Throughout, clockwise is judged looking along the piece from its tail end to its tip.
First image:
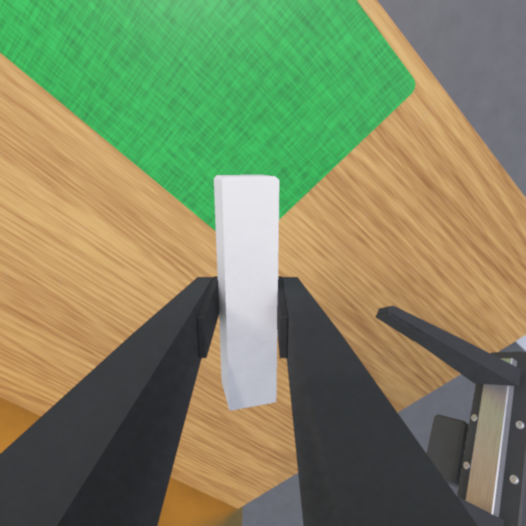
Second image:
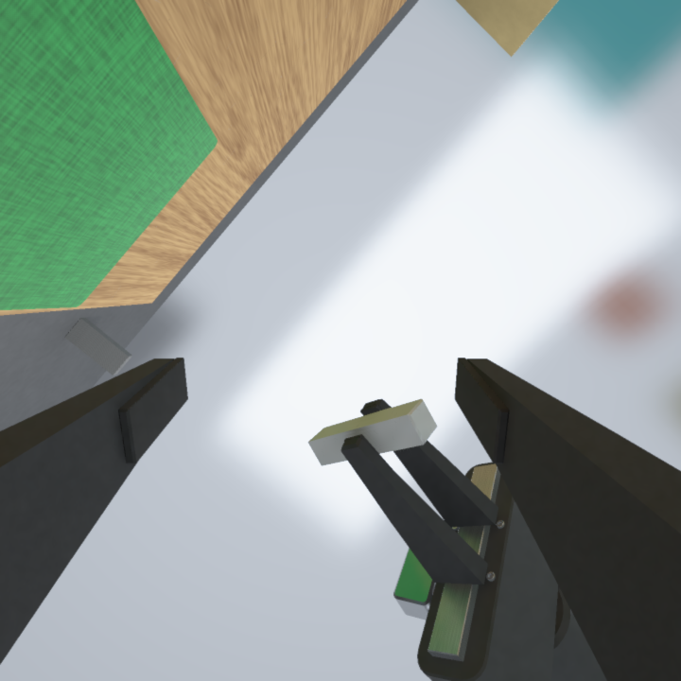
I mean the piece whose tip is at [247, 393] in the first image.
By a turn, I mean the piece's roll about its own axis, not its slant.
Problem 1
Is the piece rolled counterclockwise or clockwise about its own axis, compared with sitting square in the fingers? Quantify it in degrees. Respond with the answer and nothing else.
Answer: counterclockwise, 15°

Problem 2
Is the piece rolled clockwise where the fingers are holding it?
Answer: no
